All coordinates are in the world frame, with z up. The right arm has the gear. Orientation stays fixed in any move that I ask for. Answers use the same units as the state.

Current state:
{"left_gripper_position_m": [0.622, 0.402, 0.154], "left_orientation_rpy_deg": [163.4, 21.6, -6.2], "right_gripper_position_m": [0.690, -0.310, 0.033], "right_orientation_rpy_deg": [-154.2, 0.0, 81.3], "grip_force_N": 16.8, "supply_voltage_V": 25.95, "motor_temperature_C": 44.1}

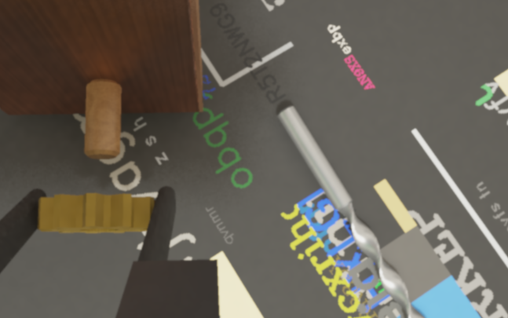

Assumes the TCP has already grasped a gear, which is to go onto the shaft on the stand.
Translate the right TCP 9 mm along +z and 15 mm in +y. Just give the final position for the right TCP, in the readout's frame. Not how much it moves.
[0.690, -0.295, 0.042]
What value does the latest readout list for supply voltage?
25.95 V
